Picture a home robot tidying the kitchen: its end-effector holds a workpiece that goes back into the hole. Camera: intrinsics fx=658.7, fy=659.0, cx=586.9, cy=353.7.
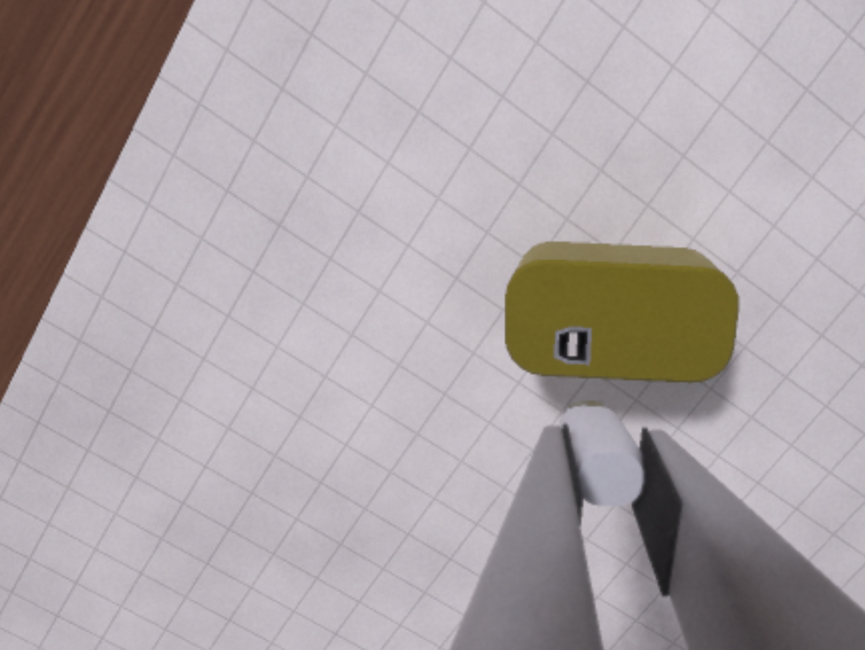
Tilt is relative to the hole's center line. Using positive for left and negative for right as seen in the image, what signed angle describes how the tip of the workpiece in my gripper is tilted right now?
6.0°
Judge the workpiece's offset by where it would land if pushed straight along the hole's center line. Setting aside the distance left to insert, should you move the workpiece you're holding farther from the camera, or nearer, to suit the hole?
Nearer
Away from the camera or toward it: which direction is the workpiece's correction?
Toward the camera.
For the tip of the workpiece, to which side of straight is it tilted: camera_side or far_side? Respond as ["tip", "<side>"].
["tip", "far_side"]
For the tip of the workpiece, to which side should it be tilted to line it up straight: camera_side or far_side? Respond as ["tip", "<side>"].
["tip", "camera_side"]
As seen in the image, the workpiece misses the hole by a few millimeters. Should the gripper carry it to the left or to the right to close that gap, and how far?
To the left, 3.3 mm
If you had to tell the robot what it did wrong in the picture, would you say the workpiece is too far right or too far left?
I'd say it's too far right.
